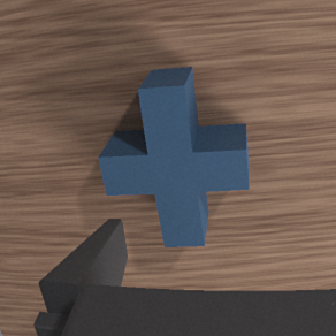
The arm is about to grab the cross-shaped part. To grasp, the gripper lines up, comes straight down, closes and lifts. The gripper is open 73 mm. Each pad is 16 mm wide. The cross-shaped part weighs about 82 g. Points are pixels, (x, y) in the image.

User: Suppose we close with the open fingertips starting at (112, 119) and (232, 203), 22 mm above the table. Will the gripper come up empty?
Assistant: No.
